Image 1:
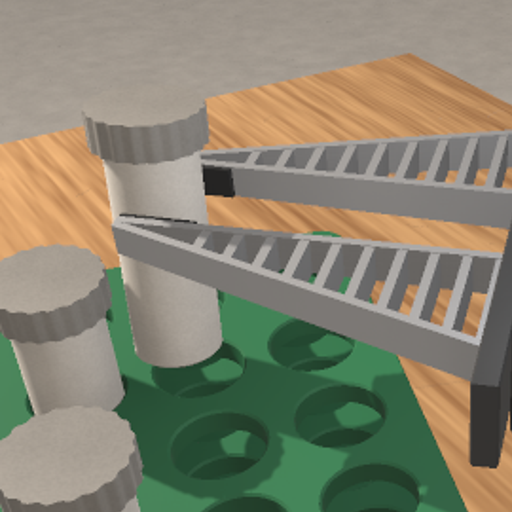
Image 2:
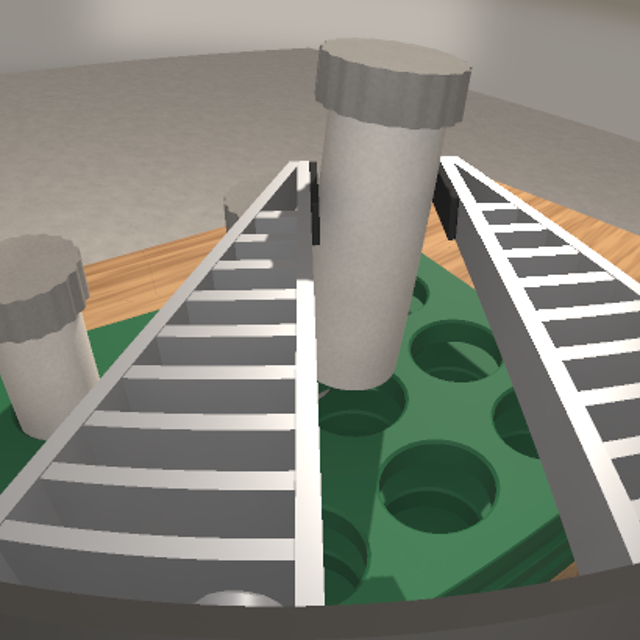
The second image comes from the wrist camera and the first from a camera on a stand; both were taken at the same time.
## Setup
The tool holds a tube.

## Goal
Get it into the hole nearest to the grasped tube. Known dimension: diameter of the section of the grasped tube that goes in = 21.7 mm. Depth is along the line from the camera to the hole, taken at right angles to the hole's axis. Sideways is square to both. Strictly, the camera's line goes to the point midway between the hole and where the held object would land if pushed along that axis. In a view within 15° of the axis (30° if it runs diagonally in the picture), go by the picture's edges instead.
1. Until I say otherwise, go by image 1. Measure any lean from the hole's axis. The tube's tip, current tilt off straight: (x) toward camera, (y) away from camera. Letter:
x
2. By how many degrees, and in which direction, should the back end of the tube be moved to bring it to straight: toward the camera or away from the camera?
7.2°, toward the camera
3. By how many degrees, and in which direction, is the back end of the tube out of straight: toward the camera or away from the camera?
7.2°, away from the camera
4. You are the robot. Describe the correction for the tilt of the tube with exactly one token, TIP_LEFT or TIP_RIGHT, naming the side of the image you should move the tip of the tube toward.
TIP_RIGHT
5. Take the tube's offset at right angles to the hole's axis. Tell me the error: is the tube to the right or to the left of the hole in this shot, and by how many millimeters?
To the left, 4 millimeters
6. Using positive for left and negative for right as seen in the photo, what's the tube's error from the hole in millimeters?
+4 mm
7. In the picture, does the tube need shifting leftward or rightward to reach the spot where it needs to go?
It needs shifting rightward.
